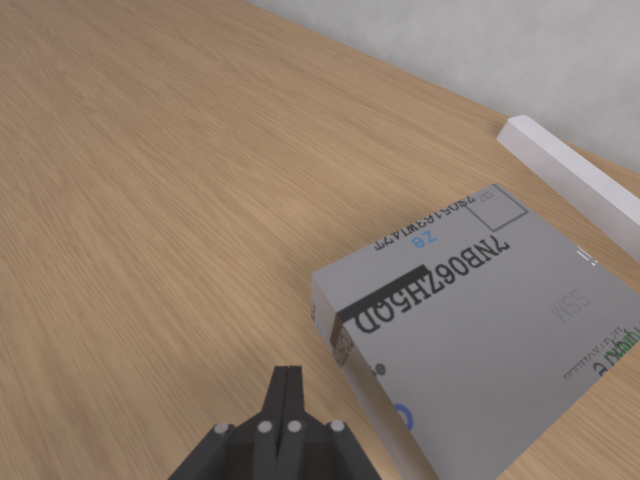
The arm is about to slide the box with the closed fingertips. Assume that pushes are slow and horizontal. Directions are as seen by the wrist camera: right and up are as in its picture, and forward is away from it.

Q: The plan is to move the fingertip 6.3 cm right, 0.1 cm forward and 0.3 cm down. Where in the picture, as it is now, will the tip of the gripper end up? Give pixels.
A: [417, 387]

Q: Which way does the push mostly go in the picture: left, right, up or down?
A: right

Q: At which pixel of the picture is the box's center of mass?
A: [456, 316]

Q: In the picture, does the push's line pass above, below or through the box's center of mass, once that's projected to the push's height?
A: Below it

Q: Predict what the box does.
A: It slides, and turns counterclockwise by about 15° (seen from above).
